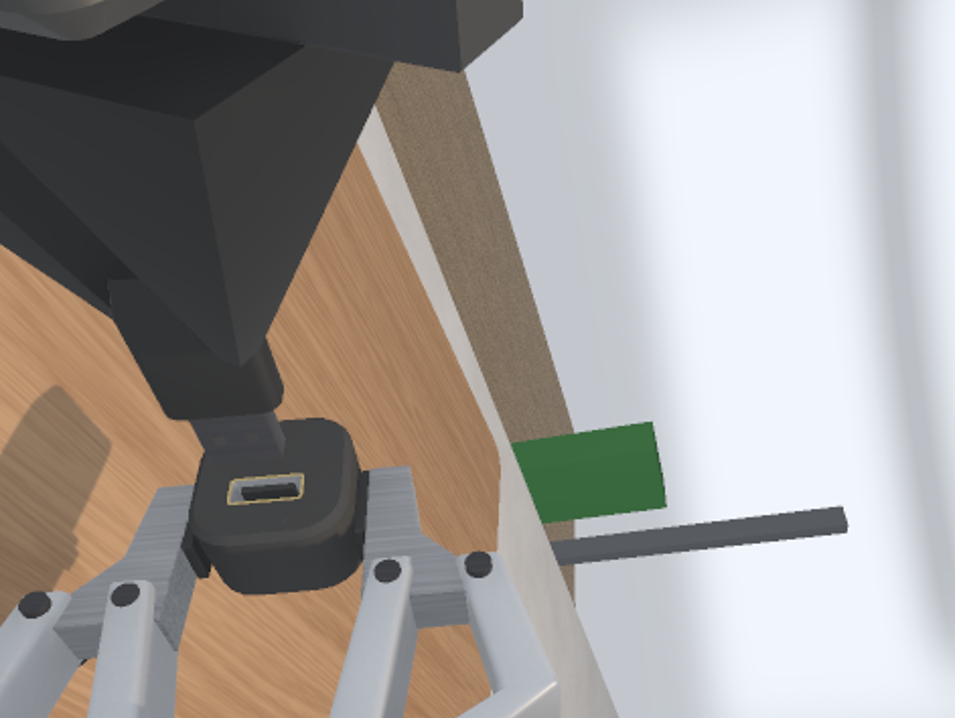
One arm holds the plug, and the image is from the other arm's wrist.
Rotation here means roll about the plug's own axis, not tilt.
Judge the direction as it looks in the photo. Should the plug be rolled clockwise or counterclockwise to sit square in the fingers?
clockwise
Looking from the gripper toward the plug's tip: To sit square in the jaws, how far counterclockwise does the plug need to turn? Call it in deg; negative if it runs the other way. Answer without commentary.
-31
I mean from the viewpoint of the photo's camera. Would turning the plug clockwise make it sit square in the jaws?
yes
